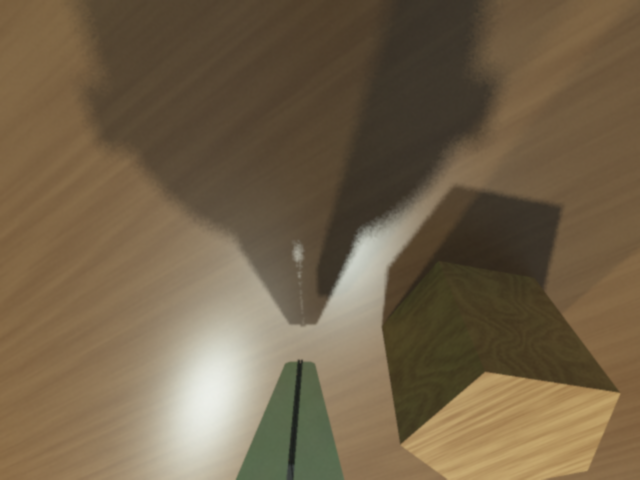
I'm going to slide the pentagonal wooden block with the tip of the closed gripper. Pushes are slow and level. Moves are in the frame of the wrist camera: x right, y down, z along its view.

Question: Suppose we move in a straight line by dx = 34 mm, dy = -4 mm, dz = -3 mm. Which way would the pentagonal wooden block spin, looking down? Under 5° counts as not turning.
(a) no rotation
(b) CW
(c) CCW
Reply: a
